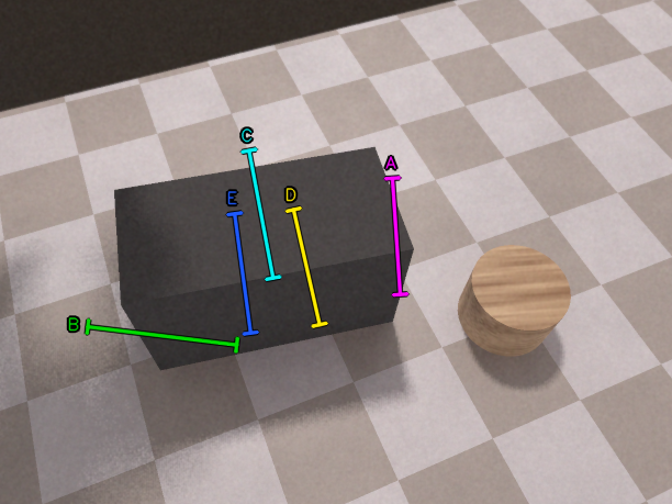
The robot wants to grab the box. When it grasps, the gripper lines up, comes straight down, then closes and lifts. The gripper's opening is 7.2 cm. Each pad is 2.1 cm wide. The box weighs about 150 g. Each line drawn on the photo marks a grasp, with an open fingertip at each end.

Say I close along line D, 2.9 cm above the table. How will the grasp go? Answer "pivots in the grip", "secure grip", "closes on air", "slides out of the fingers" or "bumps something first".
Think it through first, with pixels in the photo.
Open fingertips: (293, 209) and (319, 324)
Way in: clear.
The fingers overlap it by 4.5 cm from their tips.
Width at the pads: 6.2 cm
Once gripped, the pads press on it head-on.
Weight: about 150 g
Center of mass: (265, 261), 2.1 cm horizontally from the middle of where it's gripped
The pads can hold that.
Answer: secure grip
